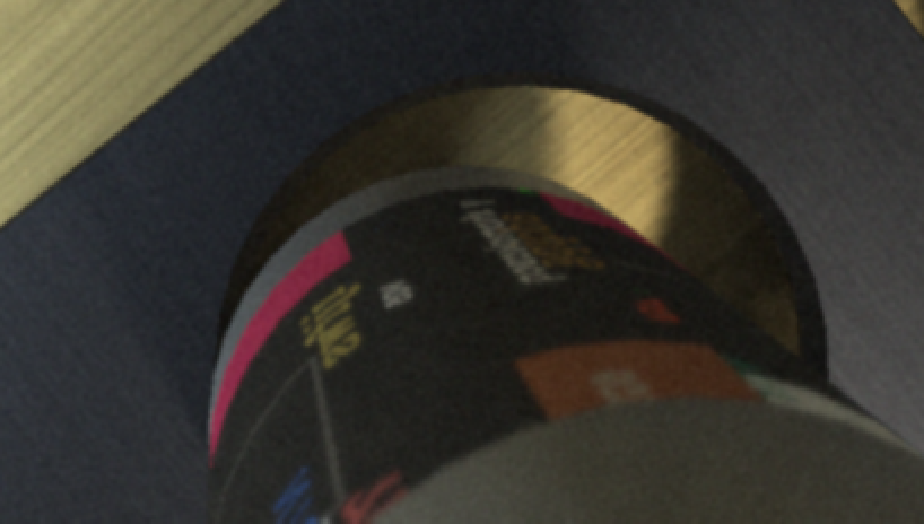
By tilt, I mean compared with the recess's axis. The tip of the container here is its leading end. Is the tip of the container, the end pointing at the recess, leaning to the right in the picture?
No
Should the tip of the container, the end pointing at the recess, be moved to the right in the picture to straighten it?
Yes
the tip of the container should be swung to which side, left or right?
right
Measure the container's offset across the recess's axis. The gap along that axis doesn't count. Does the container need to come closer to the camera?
Yes.
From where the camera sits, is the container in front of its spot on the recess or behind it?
behind
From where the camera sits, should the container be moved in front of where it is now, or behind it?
in front
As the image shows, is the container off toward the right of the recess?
No
